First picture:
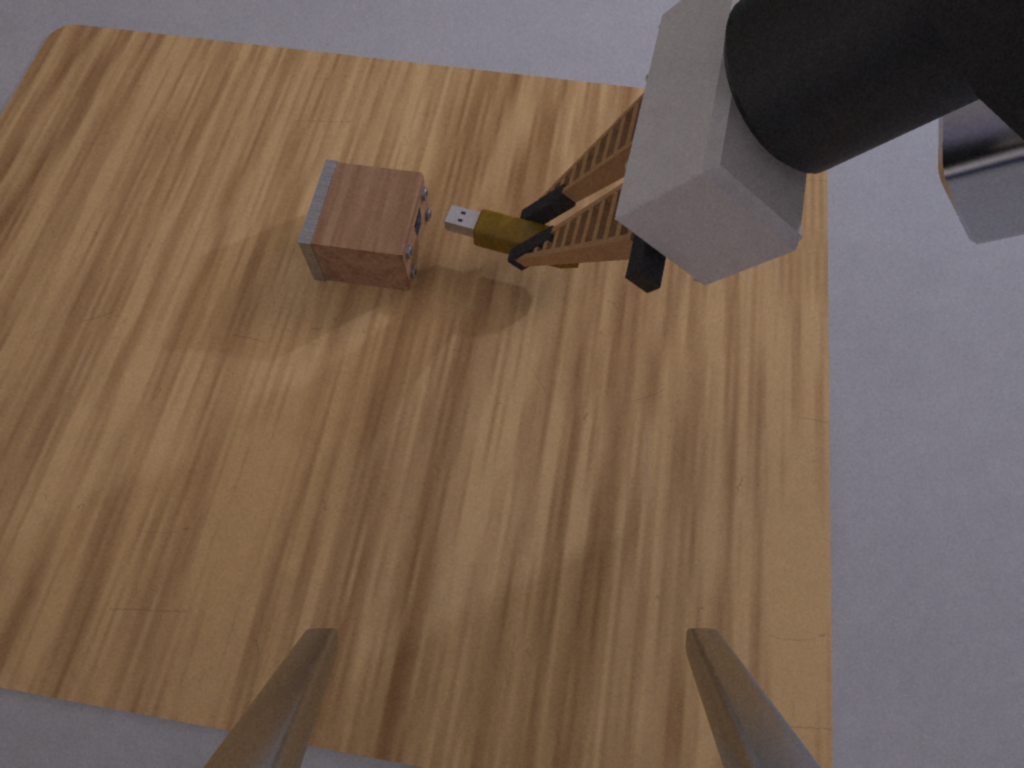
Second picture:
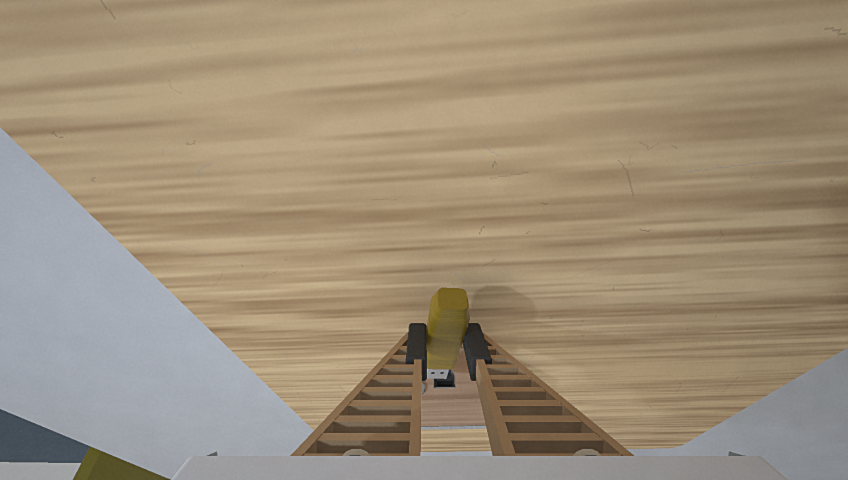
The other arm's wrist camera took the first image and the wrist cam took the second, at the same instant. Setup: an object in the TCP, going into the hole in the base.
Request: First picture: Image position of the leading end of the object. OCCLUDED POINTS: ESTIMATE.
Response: (448, 218)

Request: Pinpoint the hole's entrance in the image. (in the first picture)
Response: (418, 223)

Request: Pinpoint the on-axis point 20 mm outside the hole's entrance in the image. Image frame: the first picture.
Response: (469, 229)

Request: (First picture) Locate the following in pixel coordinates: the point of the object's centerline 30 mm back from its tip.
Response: (523, 239)

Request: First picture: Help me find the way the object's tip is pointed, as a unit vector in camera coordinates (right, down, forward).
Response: [-0.95, -0.28, 0.13]

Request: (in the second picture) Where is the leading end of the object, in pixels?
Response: (435, 369)

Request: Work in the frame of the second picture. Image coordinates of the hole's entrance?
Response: (444, 377)

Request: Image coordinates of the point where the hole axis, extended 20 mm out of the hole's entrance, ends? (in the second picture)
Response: (442, 357)

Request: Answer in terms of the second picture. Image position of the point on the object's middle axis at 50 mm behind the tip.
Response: (451, 302)

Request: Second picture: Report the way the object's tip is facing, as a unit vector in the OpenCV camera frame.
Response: [-0.07, 0.66, 0.75]

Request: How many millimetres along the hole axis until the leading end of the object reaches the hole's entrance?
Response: 11 mm

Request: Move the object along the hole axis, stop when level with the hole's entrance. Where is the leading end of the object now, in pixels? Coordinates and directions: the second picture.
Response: (437, 380)

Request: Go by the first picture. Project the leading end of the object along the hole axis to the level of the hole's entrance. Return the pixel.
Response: (419, 215)

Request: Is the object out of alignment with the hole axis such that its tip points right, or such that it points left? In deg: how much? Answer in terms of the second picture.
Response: Left, 9 degrees

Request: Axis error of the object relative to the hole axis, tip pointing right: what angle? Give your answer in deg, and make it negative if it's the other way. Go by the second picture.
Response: -9

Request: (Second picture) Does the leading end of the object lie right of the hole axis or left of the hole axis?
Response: Left

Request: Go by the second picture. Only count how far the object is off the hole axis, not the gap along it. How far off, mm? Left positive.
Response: 3 mm

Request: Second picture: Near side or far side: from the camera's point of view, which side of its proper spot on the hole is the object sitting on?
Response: Near side

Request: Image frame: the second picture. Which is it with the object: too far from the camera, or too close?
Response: Too close to the camera, 1 mm.

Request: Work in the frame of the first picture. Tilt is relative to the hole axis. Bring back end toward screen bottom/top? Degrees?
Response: Toward screen top, 7°

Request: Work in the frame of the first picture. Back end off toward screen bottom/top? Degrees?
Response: Toward screen bottom, 7°
